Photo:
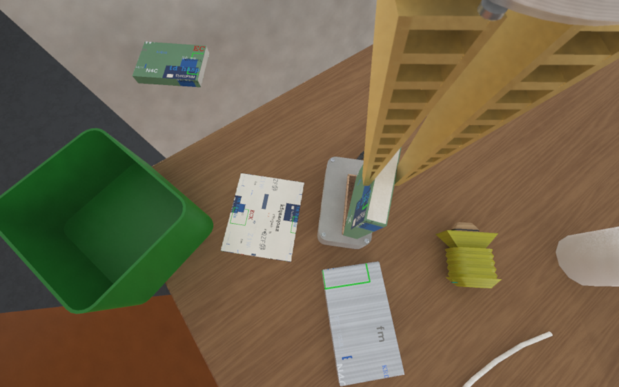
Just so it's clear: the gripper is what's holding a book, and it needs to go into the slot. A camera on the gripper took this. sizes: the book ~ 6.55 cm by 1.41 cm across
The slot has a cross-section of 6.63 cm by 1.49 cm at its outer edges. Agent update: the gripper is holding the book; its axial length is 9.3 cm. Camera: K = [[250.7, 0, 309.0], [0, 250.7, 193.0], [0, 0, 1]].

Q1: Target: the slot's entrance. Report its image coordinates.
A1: [353, 203]

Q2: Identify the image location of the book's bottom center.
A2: [356, 205]

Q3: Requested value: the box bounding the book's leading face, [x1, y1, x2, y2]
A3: [343, 175, 369, 238]

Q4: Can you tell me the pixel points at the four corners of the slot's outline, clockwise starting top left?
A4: [349, 175], [362, 177], [358, 234], [344, 232]

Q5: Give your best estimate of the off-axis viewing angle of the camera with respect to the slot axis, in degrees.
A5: 20.3°

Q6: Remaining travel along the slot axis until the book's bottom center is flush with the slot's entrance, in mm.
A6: Unclear at this size: roughly 1 to 30 mm. A closer look would settle it.

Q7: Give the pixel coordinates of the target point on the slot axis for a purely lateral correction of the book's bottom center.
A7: [357, 197]

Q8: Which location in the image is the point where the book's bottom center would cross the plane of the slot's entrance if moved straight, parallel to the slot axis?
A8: [352, 211]

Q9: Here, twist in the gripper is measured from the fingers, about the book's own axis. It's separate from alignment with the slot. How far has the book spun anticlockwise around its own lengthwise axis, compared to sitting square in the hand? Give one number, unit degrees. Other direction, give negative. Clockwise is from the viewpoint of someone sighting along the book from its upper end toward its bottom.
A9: -15.6

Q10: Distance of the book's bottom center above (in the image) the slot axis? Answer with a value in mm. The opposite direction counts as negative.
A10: -9

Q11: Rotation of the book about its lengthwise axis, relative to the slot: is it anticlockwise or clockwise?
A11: Clockwise

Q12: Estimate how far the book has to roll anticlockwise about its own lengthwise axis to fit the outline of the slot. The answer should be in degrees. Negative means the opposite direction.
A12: 7.1

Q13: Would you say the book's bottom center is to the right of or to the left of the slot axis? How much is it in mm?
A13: Left, 1 mm

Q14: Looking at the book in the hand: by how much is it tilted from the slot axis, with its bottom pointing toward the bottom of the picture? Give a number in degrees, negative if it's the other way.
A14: -3.8
